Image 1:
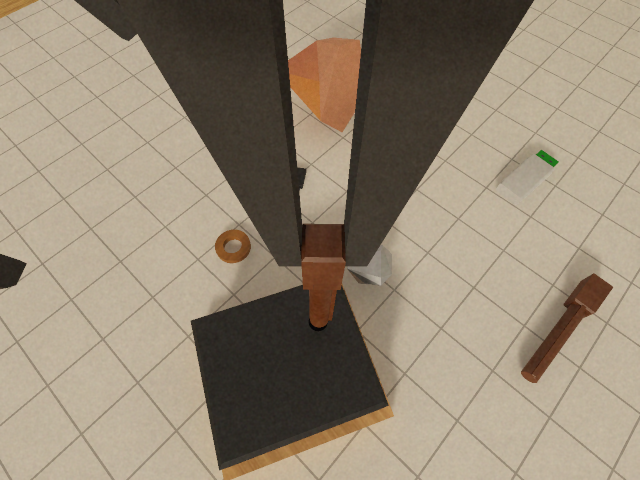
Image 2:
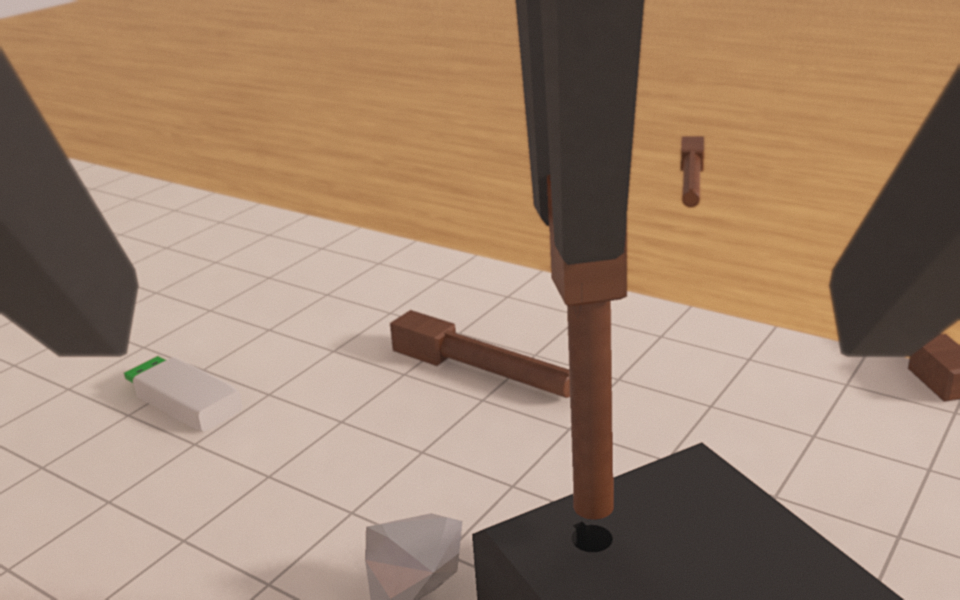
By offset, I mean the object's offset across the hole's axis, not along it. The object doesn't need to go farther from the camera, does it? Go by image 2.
No, it doesn't.
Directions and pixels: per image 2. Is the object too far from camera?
Yes
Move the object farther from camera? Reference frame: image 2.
No
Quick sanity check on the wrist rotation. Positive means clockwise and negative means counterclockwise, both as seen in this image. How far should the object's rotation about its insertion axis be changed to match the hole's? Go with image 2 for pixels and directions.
-19°
